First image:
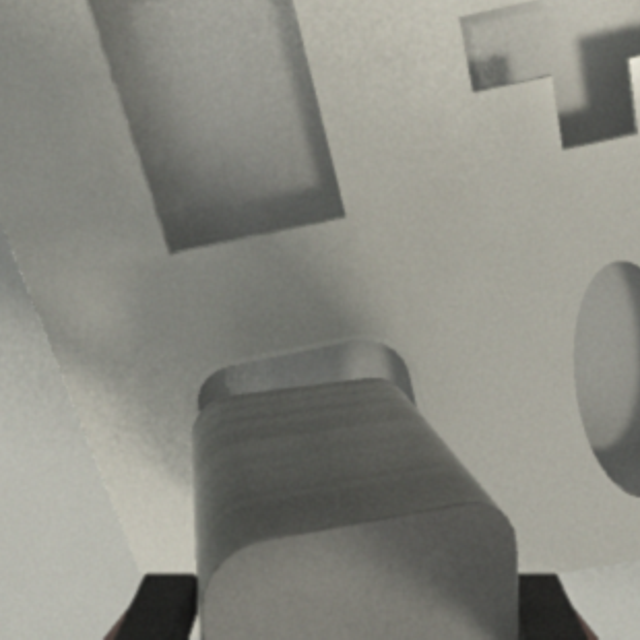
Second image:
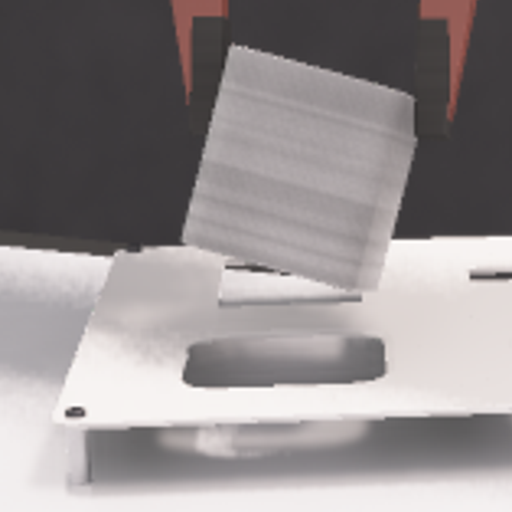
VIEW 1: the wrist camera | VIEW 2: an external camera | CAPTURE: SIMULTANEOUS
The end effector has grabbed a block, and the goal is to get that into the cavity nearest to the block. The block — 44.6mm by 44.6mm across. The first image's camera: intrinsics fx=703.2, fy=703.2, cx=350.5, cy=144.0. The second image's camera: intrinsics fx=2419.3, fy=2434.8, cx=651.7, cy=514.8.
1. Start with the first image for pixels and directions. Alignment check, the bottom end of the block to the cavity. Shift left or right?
right
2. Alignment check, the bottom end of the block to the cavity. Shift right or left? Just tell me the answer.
right
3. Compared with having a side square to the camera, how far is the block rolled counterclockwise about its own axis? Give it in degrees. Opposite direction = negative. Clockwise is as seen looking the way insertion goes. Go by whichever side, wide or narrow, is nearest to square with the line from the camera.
-16.7
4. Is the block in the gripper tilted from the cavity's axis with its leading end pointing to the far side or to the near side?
far side
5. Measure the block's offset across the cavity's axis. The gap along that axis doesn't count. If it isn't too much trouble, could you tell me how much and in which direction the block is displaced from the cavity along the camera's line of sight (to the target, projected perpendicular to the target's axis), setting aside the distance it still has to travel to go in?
6 mm toward the camera
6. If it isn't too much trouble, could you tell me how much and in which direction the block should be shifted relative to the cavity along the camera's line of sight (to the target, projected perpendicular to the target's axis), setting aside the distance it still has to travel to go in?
6 mm away from the camera
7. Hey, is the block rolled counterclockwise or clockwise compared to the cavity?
clockwise
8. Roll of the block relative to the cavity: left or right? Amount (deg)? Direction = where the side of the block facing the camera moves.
right, 12.8°
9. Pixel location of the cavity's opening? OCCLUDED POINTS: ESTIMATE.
(317, 445)
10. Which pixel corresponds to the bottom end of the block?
(305, 492)
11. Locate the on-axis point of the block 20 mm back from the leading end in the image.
(326, 551)
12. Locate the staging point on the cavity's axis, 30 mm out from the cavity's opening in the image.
(310, 553)
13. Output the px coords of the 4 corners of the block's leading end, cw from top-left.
(188, 399), (406, 372), (411, 577), (198, 621)
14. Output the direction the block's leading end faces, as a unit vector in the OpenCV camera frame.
[-0.25, -0.04, 0.97]
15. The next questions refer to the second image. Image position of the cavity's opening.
(285, 356)
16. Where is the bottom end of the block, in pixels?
(281, 267)
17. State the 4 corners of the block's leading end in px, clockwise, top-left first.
(173, 241), (218, 245), (382, 292), (349, 291)
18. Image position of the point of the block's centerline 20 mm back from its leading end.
(301, 189)
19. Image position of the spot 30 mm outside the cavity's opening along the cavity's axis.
(279, 238)
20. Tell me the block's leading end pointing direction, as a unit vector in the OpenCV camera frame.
[-0.27, 0.96, 0.10]
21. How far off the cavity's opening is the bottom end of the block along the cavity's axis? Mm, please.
21 mm
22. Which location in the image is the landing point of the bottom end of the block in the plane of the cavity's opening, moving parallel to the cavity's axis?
(285, 350)
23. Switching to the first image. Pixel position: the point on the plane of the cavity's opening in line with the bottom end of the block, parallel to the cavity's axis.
(310, 423)
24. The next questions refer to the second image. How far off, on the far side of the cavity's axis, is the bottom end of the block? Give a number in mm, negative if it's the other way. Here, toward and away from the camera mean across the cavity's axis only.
6
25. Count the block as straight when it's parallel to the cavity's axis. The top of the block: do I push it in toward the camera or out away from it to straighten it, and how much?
In toward the camera, 10.2 degrees
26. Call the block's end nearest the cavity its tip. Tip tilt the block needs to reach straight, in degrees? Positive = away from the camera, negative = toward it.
+10.2°
